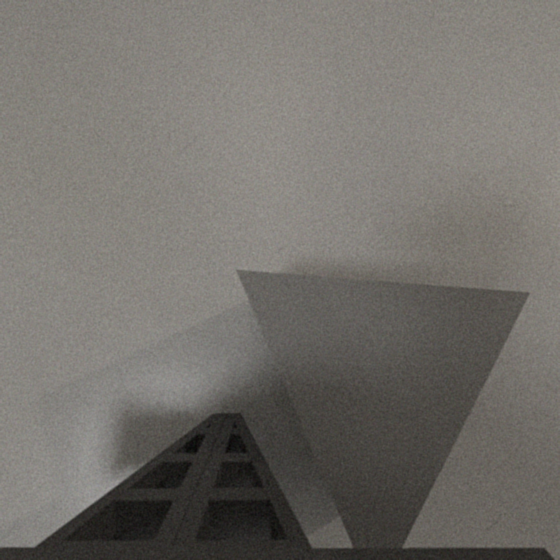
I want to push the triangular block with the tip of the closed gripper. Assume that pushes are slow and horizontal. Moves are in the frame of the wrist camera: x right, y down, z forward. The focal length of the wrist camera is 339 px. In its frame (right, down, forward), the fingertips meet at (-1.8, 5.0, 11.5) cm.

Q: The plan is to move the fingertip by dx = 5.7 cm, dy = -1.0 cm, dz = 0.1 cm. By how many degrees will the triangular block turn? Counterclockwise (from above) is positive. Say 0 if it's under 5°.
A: 54
